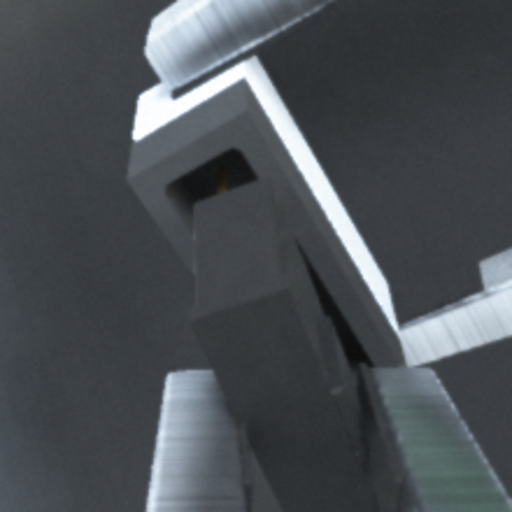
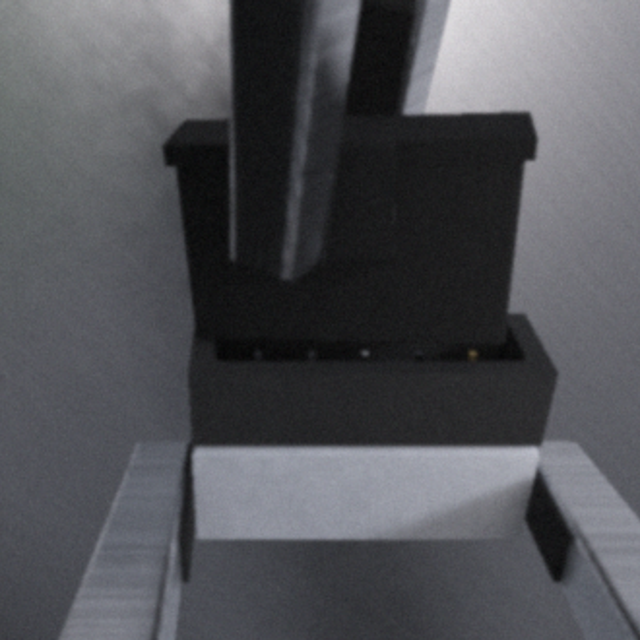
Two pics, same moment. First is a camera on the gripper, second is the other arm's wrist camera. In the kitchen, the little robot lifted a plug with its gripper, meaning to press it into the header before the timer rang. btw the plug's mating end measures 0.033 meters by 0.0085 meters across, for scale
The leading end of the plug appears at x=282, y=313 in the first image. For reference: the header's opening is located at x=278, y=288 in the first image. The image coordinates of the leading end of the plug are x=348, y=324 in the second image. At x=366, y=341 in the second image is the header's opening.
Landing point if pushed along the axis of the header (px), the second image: x=347, y=338
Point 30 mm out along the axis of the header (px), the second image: x=390, y=43

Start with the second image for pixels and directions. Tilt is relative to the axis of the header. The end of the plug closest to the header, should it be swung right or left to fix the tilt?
It should be swung left.

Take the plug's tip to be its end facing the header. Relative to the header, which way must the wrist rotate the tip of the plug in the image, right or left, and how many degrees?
Left, 4 degrees

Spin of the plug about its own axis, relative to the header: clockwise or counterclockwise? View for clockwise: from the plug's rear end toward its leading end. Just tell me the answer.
Clockwise
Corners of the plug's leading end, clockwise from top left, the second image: x=211, y=305, x=500, y=309, x=505, y=346, x=194, y=339
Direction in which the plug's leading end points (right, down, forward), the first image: [0.00, -0.67, 0.75]

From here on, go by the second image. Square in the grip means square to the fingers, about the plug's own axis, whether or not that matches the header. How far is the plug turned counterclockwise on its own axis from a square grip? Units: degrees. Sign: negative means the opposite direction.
21

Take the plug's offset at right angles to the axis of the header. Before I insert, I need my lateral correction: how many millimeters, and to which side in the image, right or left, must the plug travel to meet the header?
2.1 mm, right

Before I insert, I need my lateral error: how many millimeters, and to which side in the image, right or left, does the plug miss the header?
2.1 mm, left
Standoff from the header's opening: 1.7 mm
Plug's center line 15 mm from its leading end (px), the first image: x=294, y=403
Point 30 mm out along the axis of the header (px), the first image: x=294, y=469
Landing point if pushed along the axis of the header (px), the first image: x=281, y=305

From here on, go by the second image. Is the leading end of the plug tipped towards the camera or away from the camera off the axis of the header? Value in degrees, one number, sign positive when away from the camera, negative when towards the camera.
1
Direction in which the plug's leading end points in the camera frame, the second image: [0.07, 0.80, 0.59]

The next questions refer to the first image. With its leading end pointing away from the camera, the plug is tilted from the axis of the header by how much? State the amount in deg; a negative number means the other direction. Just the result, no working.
-3

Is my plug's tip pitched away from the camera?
No.
